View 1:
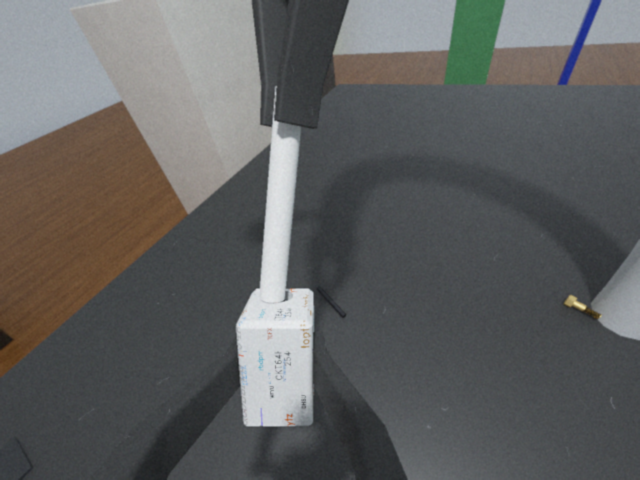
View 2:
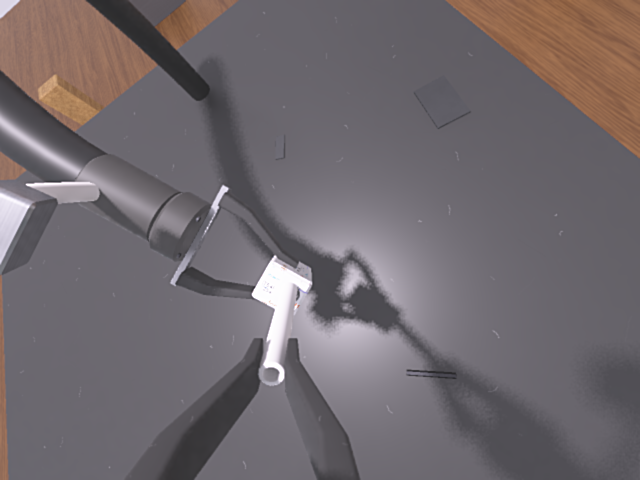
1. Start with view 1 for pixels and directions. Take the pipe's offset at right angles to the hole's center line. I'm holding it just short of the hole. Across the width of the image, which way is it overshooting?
To the left.
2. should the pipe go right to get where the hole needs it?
yes
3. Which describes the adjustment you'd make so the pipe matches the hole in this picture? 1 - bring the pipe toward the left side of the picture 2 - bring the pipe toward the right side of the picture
2
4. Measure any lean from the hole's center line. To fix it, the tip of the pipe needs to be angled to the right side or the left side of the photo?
It needs to be angled to the right side.
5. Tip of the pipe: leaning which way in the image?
Left
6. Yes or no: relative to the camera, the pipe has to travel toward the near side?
No
